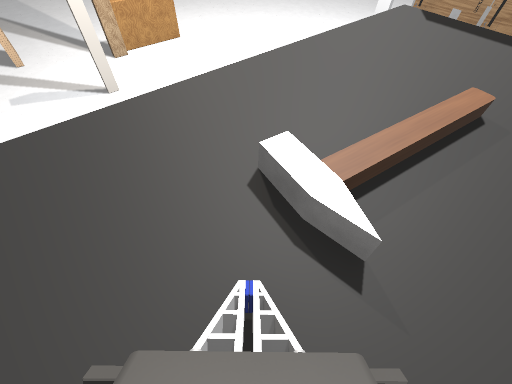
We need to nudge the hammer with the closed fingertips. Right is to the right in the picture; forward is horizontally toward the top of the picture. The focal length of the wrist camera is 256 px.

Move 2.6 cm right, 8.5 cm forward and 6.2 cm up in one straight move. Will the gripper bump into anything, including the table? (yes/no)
no

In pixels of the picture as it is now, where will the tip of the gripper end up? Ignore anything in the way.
[292, 121]

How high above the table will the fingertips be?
7.3 cm
